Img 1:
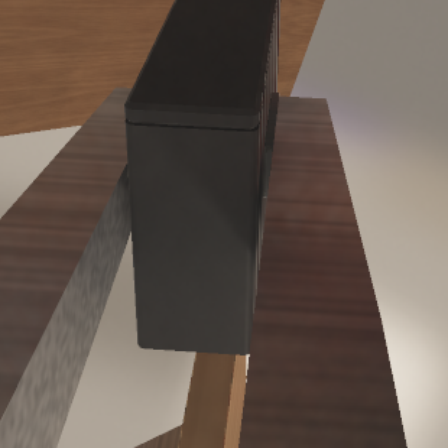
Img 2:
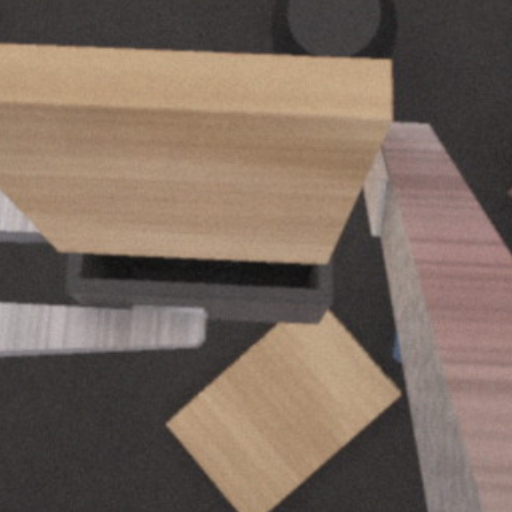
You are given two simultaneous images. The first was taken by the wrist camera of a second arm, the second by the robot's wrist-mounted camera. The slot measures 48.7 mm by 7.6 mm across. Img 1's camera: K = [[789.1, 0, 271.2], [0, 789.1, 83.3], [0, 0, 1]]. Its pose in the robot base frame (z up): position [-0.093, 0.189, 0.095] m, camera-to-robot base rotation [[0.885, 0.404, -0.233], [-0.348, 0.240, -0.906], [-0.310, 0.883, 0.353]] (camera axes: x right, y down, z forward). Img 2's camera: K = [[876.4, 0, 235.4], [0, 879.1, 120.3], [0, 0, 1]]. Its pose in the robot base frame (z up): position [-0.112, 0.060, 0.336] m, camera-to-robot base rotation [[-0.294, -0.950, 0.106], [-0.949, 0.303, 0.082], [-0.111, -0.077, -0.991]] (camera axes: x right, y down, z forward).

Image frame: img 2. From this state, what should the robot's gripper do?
It's lined up and straight, so push it straight in.
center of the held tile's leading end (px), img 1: (217, 343)
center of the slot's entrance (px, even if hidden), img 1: (220, 216)
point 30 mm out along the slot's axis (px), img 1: (219, 366)
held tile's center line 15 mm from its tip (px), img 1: (217, 409)
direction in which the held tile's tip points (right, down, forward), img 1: [0.03, -0.90, -0.44]
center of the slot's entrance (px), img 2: (200, 264)
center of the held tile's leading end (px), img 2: (193, 240)
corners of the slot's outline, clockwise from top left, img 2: (84, 240), (319, 251), (318, 289), (80, 277)
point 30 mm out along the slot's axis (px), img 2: (191, 231)
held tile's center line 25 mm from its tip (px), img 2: (184, 203)
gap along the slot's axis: 25.0 mm
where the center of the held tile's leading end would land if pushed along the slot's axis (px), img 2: (200, 266)
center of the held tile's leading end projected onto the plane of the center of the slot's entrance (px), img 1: (217, 216)
